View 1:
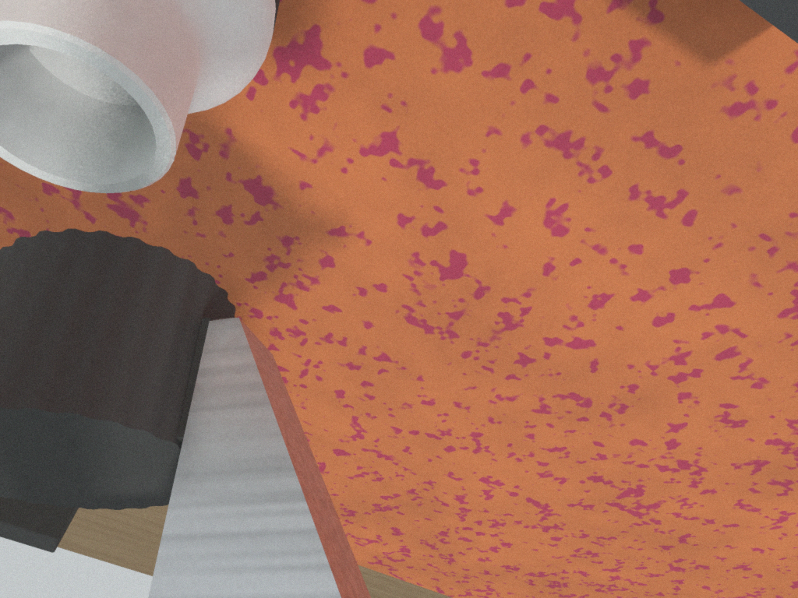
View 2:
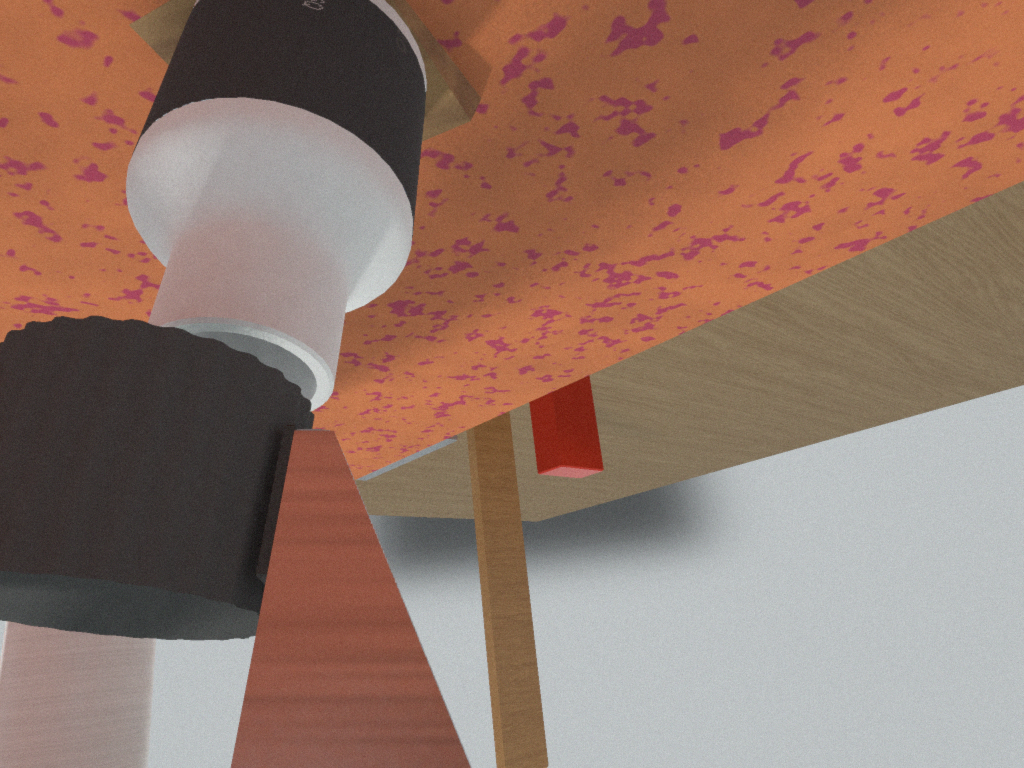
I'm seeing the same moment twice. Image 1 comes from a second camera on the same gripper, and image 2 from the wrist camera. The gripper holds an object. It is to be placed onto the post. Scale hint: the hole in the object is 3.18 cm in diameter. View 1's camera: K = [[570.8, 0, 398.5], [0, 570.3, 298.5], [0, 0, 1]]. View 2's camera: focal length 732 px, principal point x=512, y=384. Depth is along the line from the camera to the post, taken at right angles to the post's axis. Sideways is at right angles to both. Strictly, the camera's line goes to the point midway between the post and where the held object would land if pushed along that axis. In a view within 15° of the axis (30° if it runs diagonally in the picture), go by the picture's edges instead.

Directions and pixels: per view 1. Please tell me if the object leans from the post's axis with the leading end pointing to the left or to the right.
right
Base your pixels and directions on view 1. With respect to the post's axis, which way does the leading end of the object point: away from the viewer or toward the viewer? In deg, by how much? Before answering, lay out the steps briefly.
If it were straight, the object would be seen about 62° from end-on
It's seen about 57° from end-on
Its back end leans 62 - 57 = 5° toward the viewer, so its leading end points away from the viewer
=> 5° away
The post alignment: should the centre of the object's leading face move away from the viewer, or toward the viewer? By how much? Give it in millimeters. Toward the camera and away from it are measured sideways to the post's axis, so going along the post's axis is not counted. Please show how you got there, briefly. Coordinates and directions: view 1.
View 1: leading end at x=120, y=307, post at x=64, y=123
View 2: leading end at x=166, y=396, post at x=239, y=376
Let g be the gap along the axis, d the offset away from view 1's camera, and s the offset to the right in view 1
s ≈ 15.4 mm
In view 1 it looks 22.4 mm out along the axis: 0.75 g + 0.66 d - 0.07 s = 22.4
In view 2 it looks 4.2 mm out along the axis: 0.86 g - 0.47 d - 0.2 s = 4.2
Solving: g = 17.2 mm, d = 16.0 mm
=> 16.0 mm toward
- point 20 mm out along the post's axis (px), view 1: x=13, y=233
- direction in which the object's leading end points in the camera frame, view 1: [-0.02, -0.80, 0.60]
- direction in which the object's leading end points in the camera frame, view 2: [0.04, -0.88, 0.47]
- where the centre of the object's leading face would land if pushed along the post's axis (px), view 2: x=198, y=287
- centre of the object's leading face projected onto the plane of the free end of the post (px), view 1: x=146, y=223
